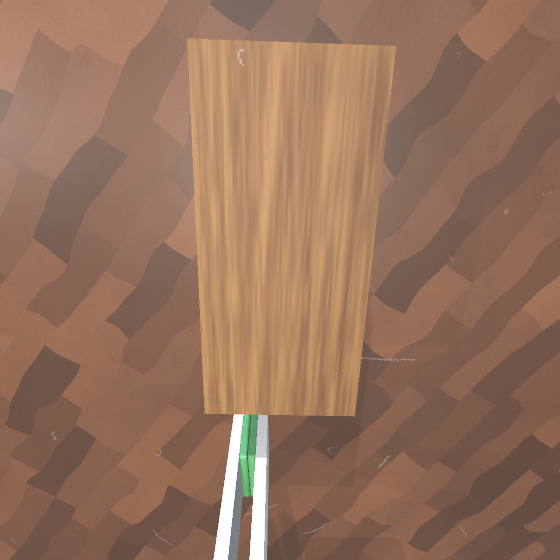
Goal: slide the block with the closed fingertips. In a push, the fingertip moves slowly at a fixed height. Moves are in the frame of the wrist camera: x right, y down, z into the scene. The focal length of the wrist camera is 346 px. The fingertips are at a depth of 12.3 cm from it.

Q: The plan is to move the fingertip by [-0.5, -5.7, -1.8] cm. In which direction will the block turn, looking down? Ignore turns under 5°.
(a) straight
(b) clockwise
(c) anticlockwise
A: b
